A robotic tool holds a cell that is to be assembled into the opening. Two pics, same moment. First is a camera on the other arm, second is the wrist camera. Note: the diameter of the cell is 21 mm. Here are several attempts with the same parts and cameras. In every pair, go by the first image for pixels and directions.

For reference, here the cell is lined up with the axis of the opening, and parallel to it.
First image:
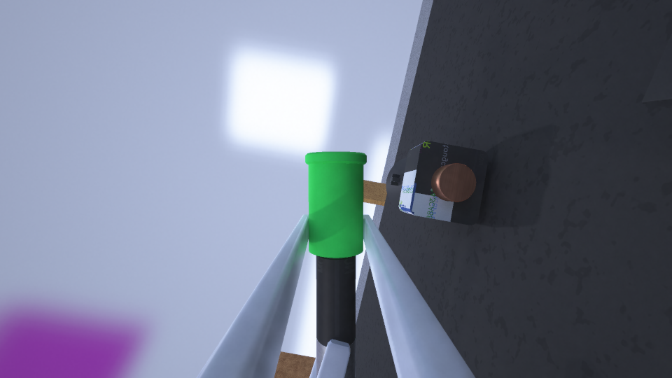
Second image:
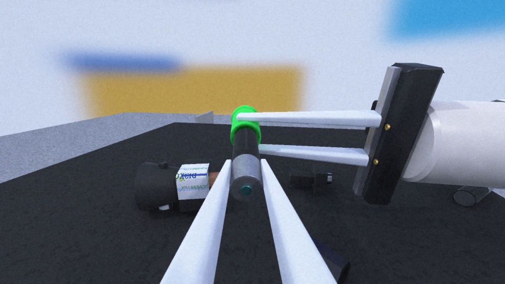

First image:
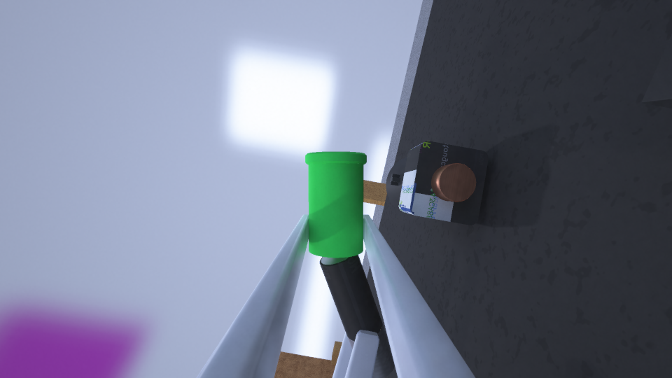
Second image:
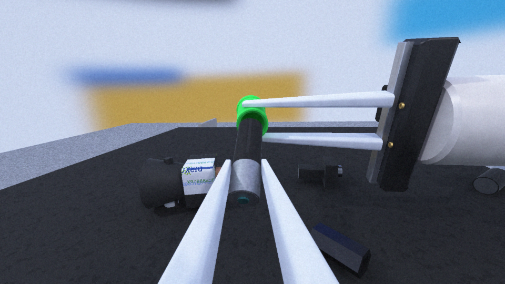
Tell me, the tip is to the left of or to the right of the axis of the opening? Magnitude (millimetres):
right, 1 mm
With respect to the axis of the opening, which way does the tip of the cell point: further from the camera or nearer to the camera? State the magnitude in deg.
nearer, 6 deg
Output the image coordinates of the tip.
(337, 255)

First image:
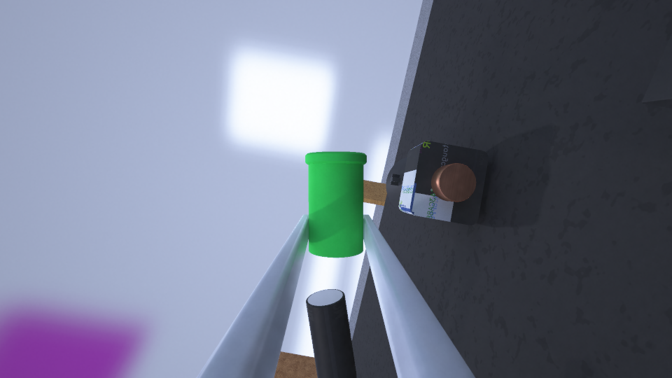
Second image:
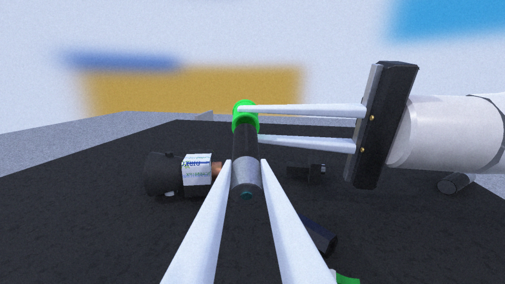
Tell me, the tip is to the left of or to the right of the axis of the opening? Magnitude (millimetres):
left, 6 mm
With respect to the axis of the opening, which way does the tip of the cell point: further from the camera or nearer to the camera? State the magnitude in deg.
0 deg
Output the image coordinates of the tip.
(325, 297)

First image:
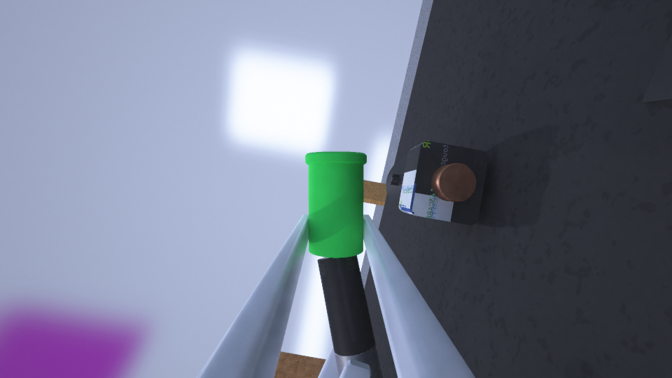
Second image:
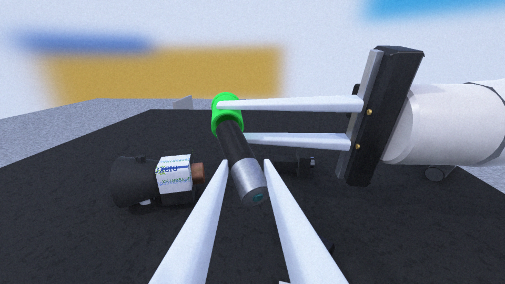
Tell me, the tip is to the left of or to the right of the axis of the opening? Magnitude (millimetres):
0 mm
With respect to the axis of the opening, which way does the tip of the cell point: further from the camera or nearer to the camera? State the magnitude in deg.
further, 14 deg
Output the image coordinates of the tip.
(336, 255)

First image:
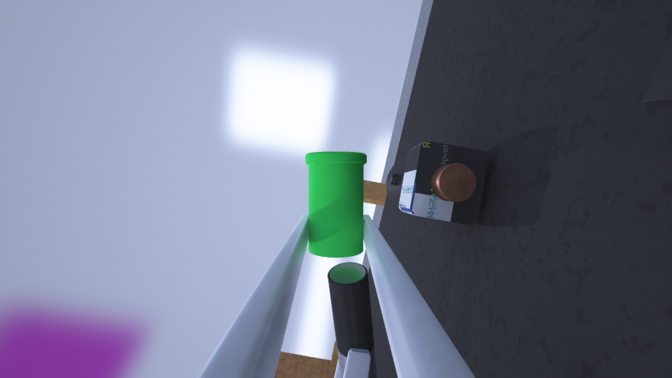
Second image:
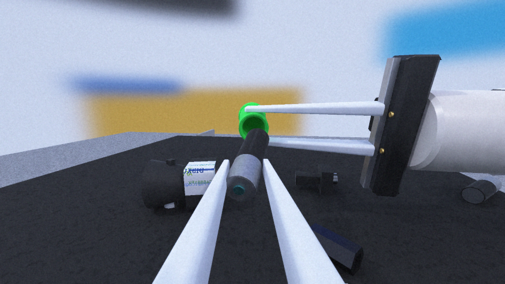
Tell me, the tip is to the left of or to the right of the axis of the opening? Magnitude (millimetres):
right, 6 mm
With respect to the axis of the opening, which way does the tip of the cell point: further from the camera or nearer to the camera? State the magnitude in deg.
nearer, 13 deg
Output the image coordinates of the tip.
(347, 272)
